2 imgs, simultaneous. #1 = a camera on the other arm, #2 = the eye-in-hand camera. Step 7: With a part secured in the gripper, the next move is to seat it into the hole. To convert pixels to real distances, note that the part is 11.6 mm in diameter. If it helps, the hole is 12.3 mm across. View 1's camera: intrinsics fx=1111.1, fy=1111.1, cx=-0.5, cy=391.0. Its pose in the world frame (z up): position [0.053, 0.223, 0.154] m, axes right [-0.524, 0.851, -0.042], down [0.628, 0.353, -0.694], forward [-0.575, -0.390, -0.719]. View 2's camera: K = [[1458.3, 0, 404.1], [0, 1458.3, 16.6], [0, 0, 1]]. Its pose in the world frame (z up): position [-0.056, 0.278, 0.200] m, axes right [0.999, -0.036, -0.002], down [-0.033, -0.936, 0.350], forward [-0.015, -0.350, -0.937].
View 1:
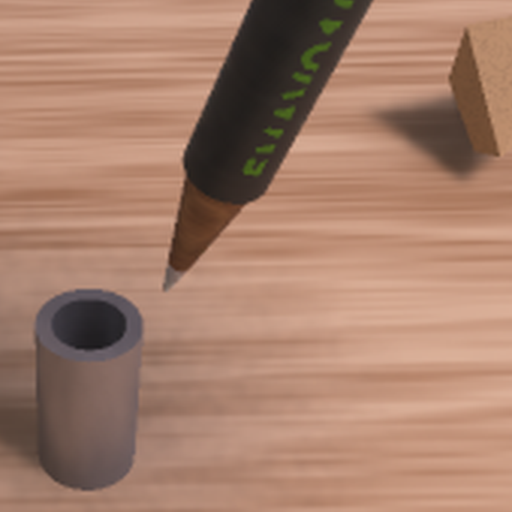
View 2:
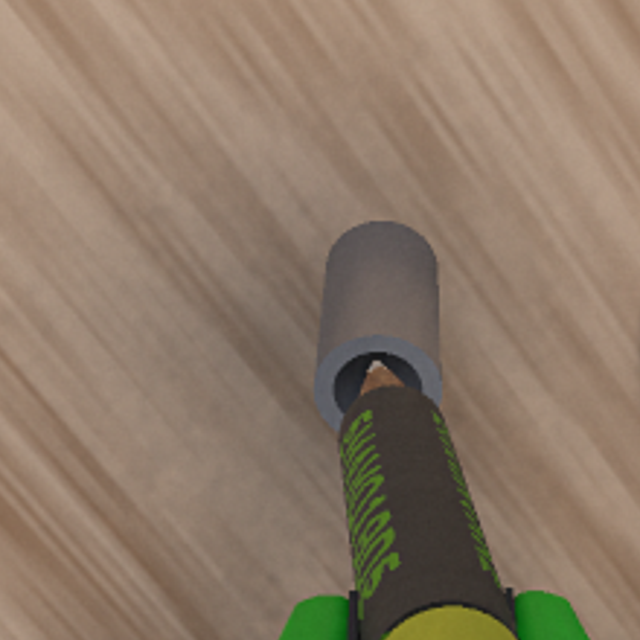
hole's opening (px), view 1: (89, 324)
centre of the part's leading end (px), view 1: (166, 289)
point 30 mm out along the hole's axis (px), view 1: (92, 168)
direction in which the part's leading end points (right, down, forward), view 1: [-0.16, 0.49, 0.85]
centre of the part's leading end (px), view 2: (376, 364)
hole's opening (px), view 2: (377, 390)
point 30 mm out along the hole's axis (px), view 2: (372, 542)
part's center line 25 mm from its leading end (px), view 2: (391, 432)
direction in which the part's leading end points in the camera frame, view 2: [-0.08, -0.05, 0.99]
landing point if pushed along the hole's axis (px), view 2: (378, 307)
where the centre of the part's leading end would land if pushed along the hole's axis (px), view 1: (160, 353)
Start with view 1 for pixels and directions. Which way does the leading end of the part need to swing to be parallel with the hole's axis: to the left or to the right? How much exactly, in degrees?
13° right
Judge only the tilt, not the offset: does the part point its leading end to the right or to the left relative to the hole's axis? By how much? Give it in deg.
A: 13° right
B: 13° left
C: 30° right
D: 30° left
B
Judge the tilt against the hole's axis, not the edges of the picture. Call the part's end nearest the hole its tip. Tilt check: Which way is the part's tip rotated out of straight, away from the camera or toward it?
The tip is rotated 13° away from the camera.
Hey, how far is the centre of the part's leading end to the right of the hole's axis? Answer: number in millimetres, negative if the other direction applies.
12
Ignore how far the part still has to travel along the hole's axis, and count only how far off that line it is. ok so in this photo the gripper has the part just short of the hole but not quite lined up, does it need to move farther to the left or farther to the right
farther to the left
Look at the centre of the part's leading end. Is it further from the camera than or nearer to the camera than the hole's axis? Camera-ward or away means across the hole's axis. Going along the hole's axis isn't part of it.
nearer
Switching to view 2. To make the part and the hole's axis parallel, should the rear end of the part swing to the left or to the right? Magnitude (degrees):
4° left
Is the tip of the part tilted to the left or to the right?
The tip is tilted to the left.
